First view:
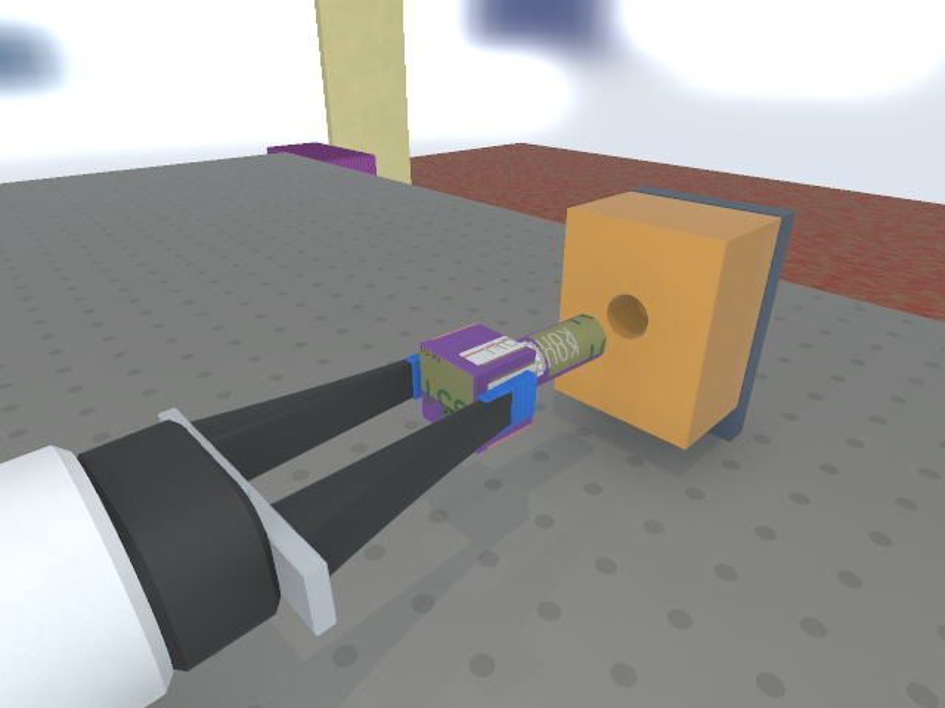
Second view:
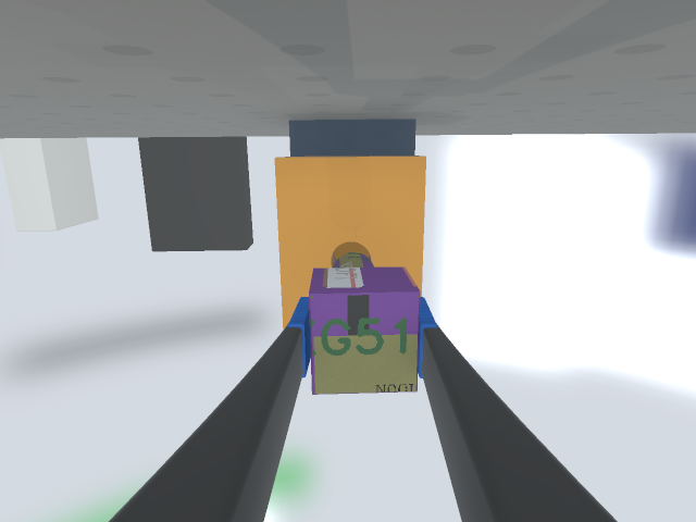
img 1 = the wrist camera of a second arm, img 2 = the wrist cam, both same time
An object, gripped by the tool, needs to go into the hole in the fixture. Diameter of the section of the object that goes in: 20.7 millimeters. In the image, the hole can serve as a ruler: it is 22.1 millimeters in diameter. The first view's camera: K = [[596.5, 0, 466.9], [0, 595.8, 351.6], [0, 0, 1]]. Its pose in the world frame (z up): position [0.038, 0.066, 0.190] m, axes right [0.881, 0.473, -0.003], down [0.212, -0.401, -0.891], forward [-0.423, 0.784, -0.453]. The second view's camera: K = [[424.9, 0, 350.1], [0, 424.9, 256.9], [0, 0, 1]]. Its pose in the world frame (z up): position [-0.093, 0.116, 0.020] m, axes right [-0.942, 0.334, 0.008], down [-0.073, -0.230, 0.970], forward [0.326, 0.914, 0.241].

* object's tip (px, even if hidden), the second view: [353, 272]
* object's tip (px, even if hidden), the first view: [590, 335]
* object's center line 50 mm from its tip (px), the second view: [359, 308]
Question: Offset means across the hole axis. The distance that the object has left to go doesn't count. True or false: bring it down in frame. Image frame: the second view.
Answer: True
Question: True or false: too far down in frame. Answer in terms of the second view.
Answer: False
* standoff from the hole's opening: 26.3 mm
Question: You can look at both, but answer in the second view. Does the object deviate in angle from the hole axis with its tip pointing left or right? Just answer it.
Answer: left
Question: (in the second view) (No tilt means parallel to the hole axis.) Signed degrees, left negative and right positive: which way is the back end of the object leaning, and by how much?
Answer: +4°
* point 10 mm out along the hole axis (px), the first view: [614, 323]
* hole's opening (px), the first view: [627, 316]
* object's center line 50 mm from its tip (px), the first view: [508, 371]
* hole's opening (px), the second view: [351, 261]
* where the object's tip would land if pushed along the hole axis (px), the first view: [623, 318]
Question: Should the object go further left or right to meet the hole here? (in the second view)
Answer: left
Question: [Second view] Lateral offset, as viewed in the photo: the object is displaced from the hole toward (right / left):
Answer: Right
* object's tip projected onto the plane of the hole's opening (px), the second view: [354, 258]
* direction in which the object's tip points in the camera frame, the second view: [-0.04, -0.23, 0.97]
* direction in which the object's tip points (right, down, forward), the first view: [0.76, -0.30, 0.57]
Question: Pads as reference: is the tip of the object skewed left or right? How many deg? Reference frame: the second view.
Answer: left, 4 degrees
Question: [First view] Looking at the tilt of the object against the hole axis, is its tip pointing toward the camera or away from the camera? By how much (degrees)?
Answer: toward, 3 degrees
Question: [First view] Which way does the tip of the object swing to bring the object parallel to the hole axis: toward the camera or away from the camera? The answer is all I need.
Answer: away
